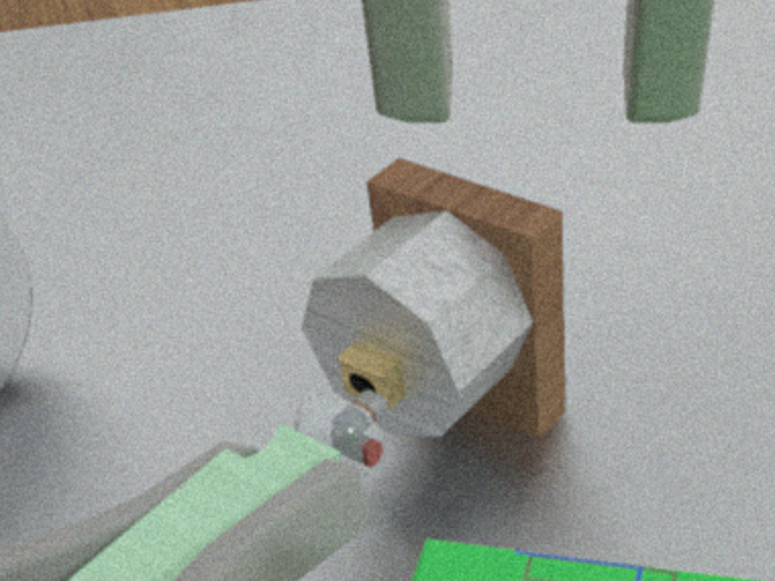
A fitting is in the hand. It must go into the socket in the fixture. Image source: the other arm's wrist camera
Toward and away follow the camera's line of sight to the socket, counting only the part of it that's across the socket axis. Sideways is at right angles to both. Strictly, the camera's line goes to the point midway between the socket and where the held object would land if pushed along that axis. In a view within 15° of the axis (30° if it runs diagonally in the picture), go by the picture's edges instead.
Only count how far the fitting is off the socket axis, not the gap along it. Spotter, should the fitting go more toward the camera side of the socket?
No
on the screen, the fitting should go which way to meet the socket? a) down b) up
b
